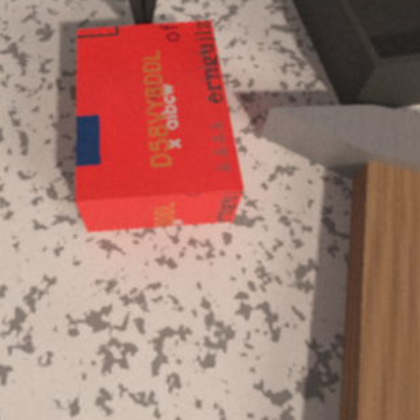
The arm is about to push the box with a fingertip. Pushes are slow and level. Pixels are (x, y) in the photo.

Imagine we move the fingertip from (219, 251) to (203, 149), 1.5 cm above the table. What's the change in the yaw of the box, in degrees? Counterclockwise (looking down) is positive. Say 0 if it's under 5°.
20
